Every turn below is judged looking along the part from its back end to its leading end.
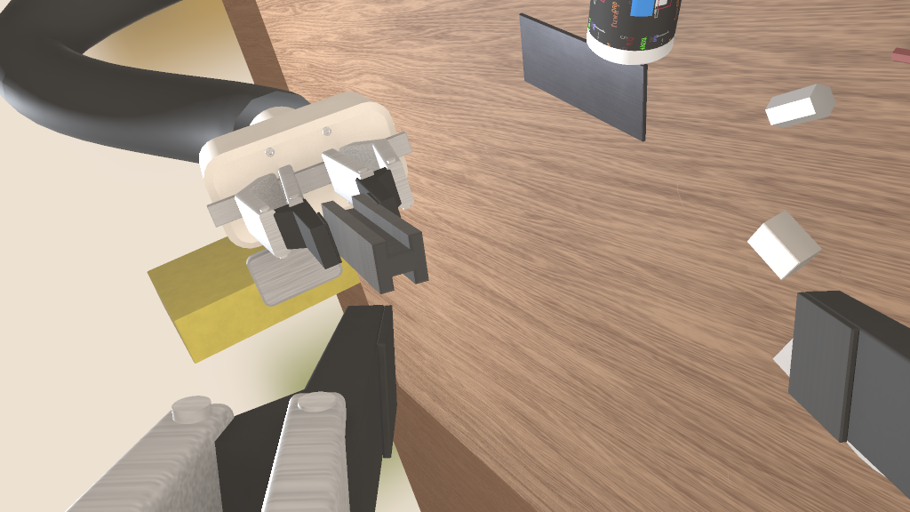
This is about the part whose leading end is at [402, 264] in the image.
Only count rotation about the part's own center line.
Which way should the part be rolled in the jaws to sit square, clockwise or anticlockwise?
Clockwise

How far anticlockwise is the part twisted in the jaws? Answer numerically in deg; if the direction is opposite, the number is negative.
9
